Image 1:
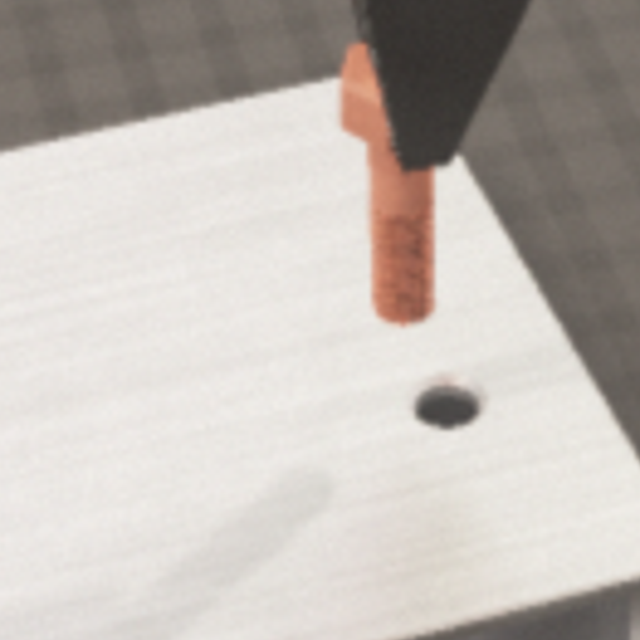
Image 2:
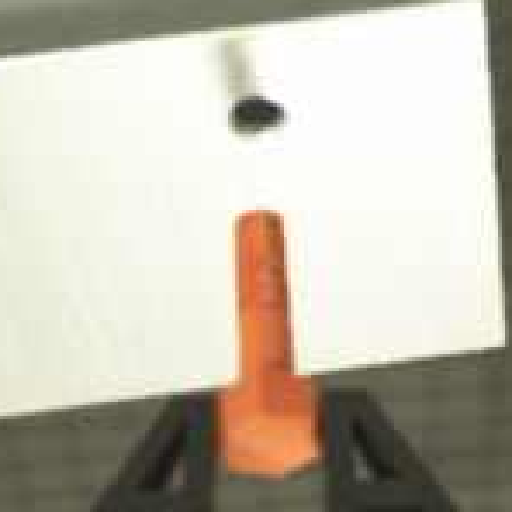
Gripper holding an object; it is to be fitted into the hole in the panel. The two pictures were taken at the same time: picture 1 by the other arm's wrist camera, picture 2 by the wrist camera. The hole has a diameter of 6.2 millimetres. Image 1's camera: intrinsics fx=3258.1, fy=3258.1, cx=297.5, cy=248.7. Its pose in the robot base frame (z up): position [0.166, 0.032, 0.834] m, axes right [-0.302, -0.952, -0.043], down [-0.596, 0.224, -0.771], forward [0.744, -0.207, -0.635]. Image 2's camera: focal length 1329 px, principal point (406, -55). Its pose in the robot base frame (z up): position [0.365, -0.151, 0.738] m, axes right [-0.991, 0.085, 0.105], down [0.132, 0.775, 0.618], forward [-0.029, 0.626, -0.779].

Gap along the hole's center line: 12 mm
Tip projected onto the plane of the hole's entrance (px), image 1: (407, 405)
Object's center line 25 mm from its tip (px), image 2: (270, 425)
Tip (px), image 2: (258, 223)
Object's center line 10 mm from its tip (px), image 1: (402, 222)

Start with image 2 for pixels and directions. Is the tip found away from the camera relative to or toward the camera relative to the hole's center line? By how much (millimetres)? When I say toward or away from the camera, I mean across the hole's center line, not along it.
Away, 4 mm
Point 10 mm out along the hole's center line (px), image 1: (445, 320)
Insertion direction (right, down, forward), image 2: [-0.11, -0.62, 0.78]

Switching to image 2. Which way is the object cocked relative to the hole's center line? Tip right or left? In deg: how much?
Left, 1°
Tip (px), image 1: (404, 306)
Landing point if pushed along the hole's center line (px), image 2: (256, 142)
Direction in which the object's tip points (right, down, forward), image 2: [-0.13, -0.62, 0.78]
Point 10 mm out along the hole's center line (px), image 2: (259, 185)

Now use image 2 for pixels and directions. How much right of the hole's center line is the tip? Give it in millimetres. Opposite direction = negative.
0
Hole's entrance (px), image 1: (446, 401)
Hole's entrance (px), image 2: (257, 120)
